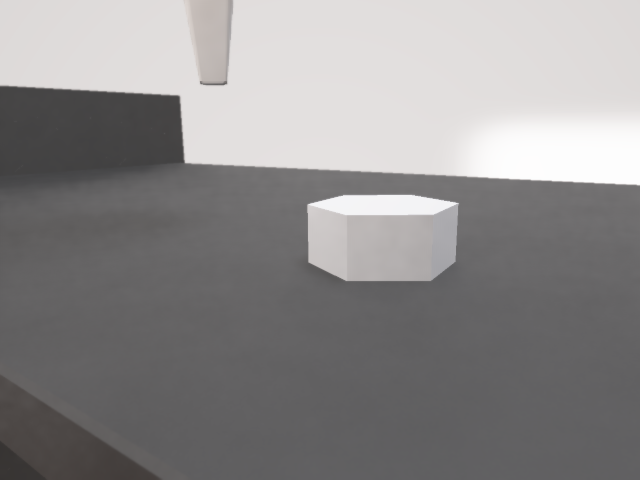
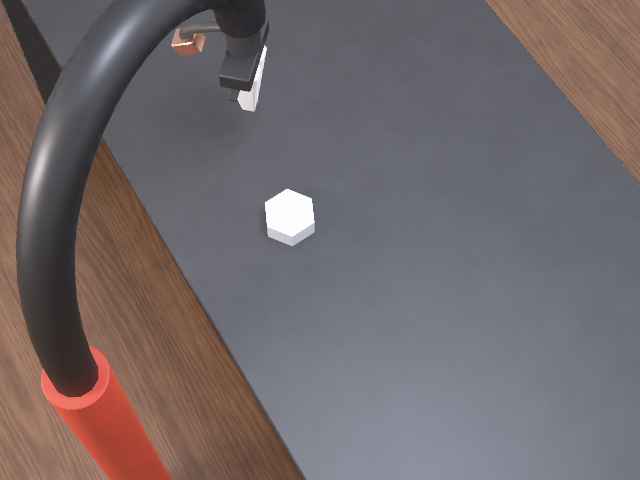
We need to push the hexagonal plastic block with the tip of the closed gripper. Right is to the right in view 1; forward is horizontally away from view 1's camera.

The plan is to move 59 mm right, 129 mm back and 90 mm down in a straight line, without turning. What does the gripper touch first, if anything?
Nothing
